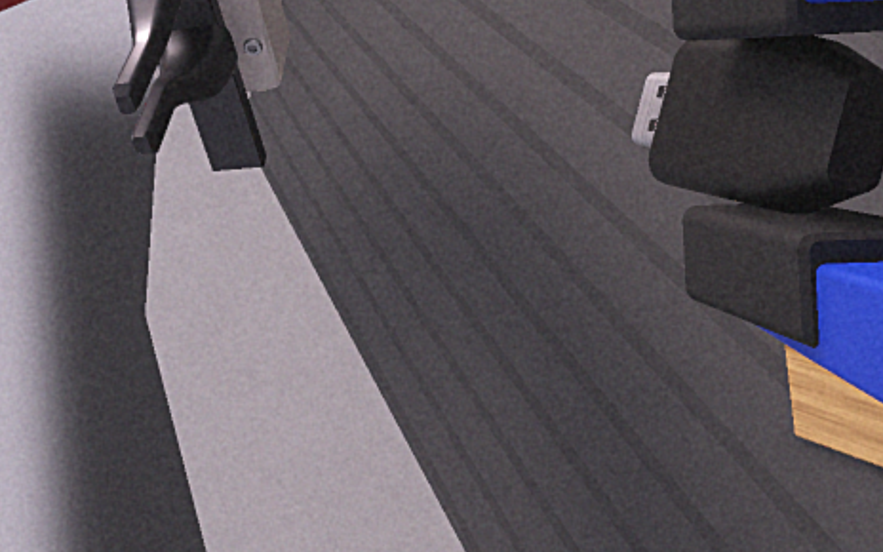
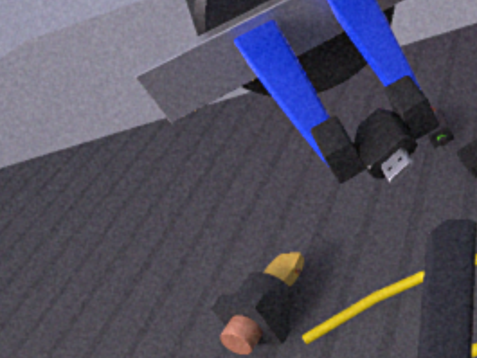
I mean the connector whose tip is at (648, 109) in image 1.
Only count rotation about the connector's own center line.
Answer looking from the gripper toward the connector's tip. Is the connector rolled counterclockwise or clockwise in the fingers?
clockwise
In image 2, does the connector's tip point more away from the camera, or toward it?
toward
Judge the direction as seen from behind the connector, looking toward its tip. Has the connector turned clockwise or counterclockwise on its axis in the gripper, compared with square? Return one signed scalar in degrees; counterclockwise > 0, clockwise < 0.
-16
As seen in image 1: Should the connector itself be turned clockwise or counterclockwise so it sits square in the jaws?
counterclockwise
